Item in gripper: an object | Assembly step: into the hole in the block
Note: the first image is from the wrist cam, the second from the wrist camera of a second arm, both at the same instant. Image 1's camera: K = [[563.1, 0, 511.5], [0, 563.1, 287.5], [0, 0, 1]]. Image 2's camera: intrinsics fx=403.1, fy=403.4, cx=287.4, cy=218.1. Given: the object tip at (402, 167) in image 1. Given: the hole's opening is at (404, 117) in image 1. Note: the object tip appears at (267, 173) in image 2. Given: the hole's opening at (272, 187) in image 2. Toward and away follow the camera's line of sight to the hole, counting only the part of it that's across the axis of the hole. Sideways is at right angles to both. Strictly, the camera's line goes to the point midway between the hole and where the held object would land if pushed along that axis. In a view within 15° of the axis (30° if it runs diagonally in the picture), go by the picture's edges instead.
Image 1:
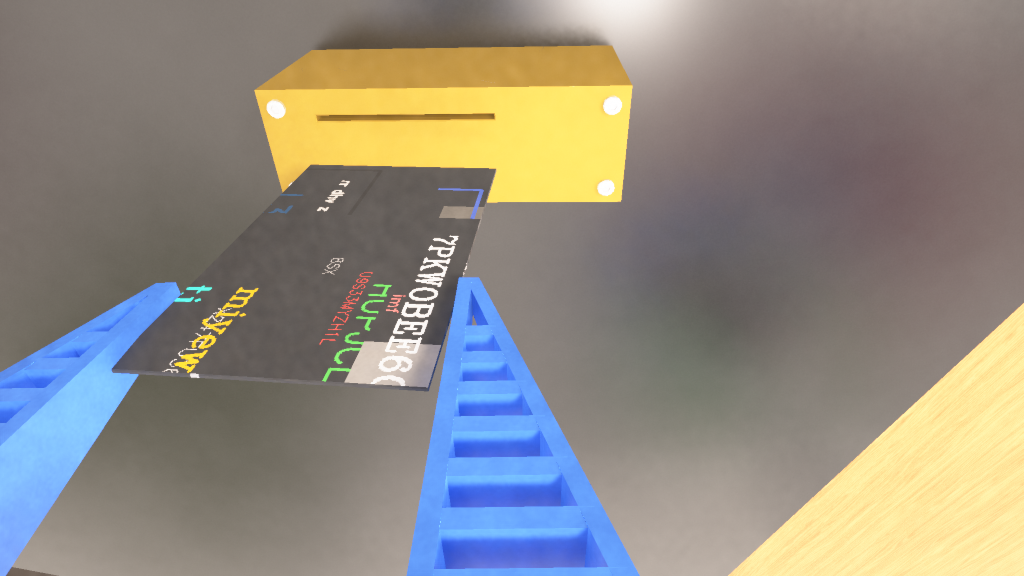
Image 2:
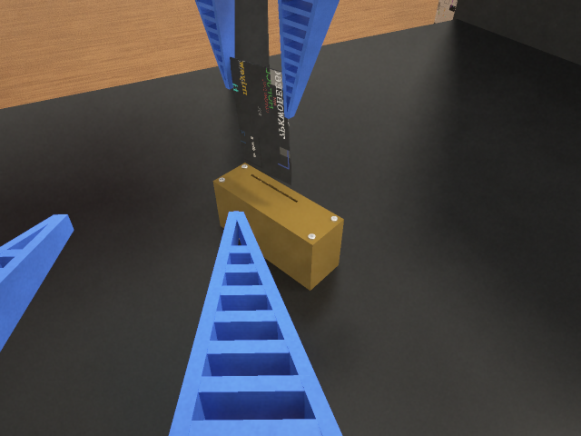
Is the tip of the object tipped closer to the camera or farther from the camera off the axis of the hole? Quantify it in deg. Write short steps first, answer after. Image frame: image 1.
Tip at (402, 167)
50 mm back along its center line: (341, 261)
If it were straight, that would be at (356, 261)
The difference has a component of 7.1 px farther from the camera
At about 3.8 px/mm, that's 7.1 / 3.8 = 1.9 mm
Its rear end leans asin(1.9 / 50) = 2° that way, so its tip points closer to the camera
So: 2° closer
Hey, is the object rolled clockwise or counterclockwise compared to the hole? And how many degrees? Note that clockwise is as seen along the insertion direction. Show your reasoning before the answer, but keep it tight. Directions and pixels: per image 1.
Across its tip, its midline runs from (315, 165) to (491, 169)
Matched to the hole, that would run from (315, 165) to (491, 169)
So it's rolled about 0°
So: 0°
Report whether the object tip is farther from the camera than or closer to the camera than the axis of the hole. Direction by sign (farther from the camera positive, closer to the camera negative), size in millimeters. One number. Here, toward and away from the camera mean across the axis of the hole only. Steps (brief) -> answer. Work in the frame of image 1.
Image 1: tip at (402, 167), hole at (404, 117)
Image 2: tip at (267, 173), hole at (272, 187)
Let g be the gap along the axis, d the offset away from image 1's camera, and s the offset to the right in image 1
s ≈ 6.1 mm
In image 1 it looks 12.2 mm out along the axis: 0.37 g + 0.93 d - 0.04 s = 12.2
In image 2 it looks 11.4 mm out along the axis: 0.79 g - 0.12 d - 0.61 s = 11.4
Solving: g = 20.0 mm, d = 5.4 mm
So: 5.4
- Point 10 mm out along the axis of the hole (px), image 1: (398, 128)
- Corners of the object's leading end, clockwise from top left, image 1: (315, 164), (491, 168), (491, 171), (316, 167)
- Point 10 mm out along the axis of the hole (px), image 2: (272, 177)
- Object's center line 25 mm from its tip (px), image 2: (264, 145)
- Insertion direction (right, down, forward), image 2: [0.01, 0.74, 0.68]
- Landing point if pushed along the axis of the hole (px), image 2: (268, 192)
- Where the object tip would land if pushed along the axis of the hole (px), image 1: (414, 142)
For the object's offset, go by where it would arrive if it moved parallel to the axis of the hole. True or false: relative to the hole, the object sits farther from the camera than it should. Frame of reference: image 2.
False
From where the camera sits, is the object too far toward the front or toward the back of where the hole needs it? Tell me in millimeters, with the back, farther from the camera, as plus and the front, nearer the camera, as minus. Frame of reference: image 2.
-6.9 mm
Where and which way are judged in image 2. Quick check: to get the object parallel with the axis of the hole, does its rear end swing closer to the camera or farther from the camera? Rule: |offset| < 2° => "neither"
Closer
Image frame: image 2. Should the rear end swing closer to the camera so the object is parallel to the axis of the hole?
Yes
